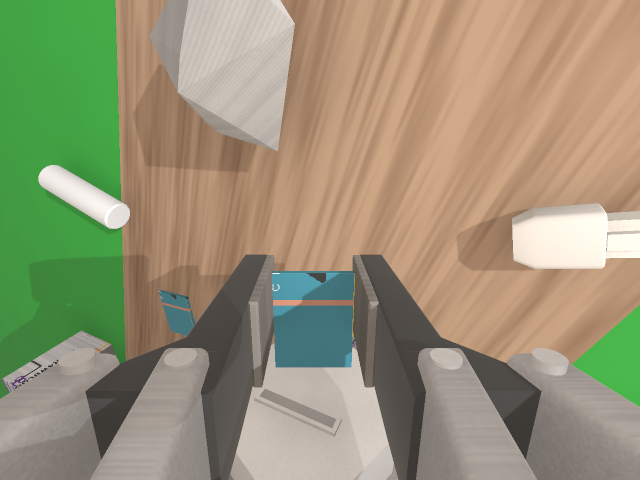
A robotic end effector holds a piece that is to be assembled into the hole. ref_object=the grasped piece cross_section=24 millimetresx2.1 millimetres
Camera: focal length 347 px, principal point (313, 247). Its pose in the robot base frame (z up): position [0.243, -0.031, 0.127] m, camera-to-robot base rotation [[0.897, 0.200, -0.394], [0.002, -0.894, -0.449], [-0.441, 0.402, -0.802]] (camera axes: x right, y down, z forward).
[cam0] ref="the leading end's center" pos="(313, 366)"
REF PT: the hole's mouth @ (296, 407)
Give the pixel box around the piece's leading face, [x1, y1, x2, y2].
[275, 363, 351, 368]
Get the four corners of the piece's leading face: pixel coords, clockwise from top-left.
(276, 363), (350, 363), (351, 368), (275, 368)
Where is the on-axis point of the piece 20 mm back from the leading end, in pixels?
(313, 309)
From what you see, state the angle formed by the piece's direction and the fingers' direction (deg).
90
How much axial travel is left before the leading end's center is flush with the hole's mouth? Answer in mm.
8.2 mm
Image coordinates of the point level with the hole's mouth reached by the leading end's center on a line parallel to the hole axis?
(313, 384)
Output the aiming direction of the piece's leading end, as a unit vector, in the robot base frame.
[0.08, -0.99, 0.15]
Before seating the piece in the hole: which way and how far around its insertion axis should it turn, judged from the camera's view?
clockwise 26°
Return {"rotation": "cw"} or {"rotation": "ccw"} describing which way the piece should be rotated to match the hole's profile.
{"rotation": "cw"}
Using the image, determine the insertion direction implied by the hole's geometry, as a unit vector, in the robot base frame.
[0.00, -1.00, 0.00]
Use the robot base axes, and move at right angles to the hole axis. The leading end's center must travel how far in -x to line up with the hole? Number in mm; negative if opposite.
0.8
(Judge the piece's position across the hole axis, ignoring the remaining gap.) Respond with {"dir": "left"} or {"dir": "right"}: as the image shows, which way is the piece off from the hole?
{"dir": "right"}
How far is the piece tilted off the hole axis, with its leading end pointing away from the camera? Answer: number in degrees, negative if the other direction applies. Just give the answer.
-10
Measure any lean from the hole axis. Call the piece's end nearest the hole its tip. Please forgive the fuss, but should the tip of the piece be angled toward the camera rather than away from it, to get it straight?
No
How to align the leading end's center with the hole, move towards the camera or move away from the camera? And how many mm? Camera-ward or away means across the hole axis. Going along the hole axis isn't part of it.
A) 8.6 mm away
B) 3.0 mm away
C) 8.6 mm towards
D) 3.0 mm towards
C
